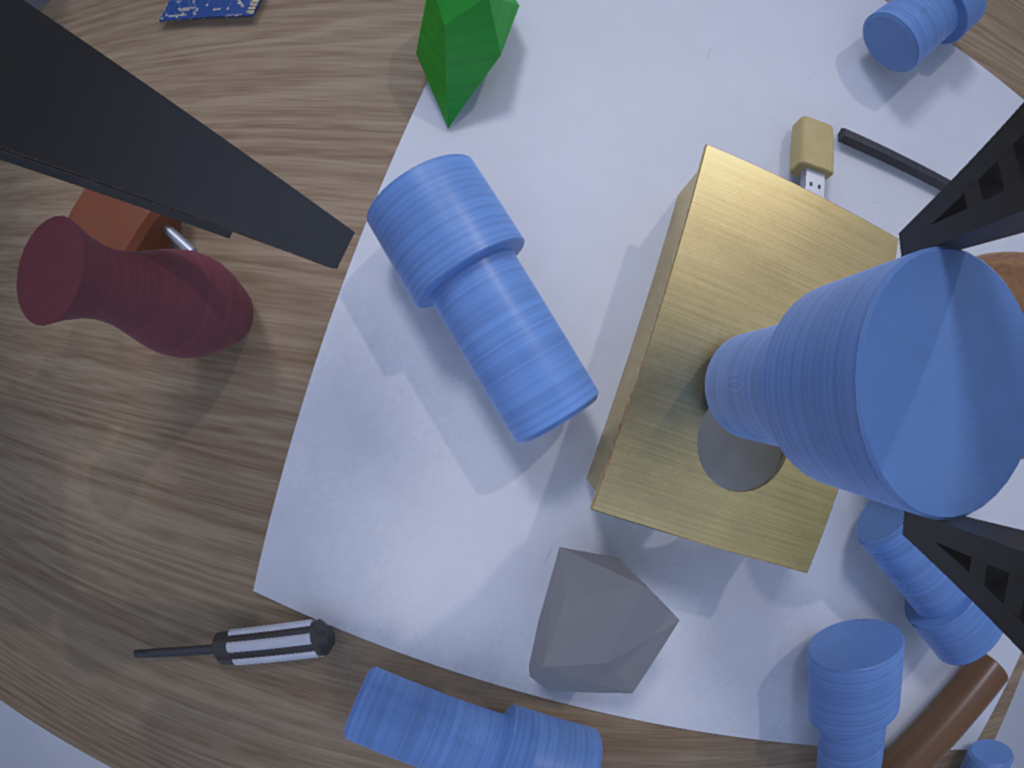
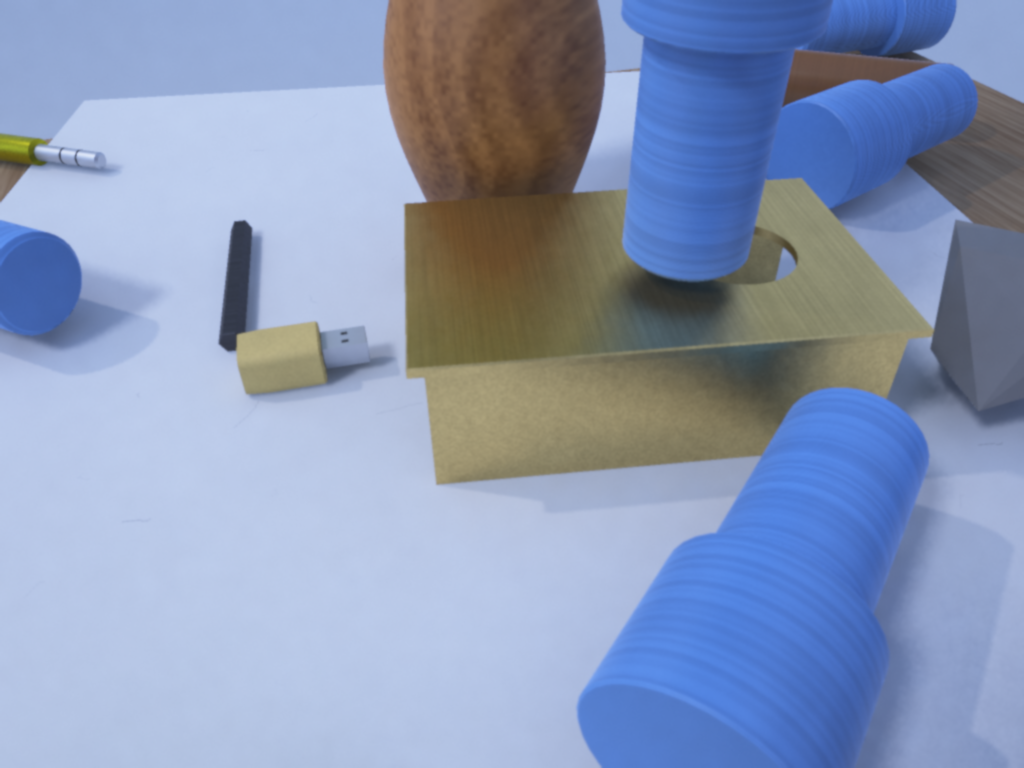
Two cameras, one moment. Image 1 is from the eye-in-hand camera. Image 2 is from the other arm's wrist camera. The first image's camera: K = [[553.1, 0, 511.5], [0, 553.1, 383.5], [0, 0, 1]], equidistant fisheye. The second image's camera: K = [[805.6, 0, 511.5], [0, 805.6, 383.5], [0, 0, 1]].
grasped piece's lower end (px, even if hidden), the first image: [752, 385]
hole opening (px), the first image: [745, 440]
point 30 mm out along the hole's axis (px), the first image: [794, 452]
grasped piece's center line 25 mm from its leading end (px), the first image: [792, 385]
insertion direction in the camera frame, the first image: [0.01, 0.01, 1.00]
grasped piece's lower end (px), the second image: [684, 249]
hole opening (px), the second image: [735, 251]
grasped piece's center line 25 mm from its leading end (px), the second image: [700, 147]
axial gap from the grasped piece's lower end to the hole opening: 4.6 mm
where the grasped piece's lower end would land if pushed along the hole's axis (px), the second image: [681, 266]
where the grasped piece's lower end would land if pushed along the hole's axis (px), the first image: [745, 385]
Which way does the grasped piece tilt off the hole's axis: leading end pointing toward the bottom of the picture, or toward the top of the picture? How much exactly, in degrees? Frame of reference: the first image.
0°
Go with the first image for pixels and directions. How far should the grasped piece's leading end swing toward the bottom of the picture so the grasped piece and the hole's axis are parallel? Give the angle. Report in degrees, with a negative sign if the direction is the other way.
0
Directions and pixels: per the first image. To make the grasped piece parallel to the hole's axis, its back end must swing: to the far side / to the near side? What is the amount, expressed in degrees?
far side, 2°
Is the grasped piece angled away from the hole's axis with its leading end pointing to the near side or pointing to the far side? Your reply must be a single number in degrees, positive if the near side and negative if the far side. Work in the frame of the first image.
-2
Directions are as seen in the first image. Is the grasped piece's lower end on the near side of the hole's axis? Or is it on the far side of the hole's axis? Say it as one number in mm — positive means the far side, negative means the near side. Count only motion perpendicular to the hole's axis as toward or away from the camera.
-1.7
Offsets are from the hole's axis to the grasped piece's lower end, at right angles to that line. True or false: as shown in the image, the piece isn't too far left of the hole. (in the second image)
False
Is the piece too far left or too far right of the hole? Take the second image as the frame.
left
